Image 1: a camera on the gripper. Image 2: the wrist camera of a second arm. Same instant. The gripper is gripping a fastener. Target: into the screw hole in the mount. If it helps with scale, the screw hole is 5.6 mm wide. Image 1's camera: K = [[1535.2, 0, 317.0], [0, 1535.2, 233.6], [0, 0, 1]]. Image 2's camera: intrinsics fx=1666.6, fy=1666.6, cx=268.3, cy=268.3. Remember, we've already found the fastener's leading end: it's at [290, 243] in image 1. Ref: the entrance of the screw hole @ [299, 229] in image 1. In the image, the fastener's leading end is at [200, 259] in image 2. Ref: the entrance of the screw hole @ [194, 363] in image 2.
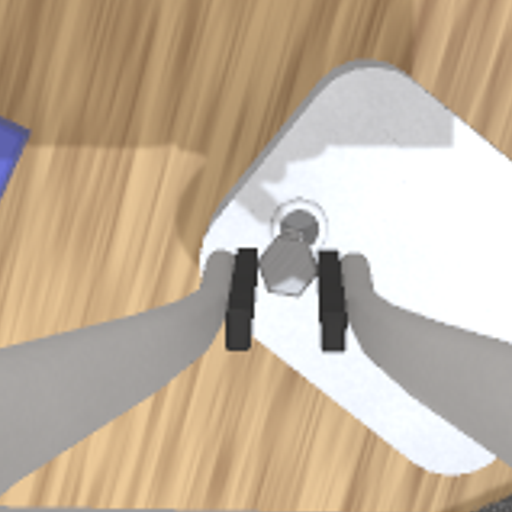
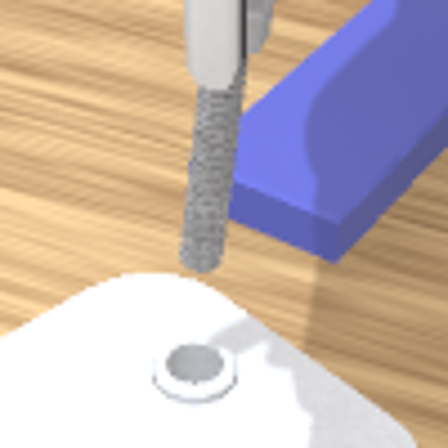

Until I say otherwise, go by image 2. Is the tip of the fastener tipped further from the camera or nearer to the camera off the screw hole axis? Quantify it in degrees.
0.2° further
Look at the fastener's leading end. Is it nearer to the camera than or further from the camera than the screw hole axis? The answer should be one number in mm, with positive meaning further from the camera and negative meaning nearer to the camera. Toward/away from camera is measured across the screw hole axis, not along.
1.1
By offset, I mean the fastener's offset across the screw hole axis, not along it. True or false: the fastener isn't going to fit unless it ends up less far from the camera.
True
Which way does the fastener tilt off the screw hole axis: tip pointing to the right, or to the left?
Left
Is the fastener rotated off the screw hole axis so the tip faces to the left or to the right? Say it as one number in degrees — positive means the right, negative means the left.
-4.6
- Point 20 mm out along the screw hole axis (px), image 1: [299, 256]
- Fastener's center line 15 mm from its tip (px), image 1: [289, 255]
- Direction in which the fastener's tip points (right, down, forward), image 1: [0.00, -0.10, 1.00]
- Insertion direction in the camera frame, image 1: [-0.01, -0.17, 0.98]
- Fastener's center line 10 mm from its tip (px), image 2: [211, 172]
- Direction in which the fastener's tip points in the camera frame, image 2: [-0.12, 0.75, 0.65]
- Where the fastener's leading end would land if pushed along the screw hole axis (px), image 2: [199, 355]
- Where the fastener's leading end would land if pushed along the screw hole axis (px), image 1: [291, 227]
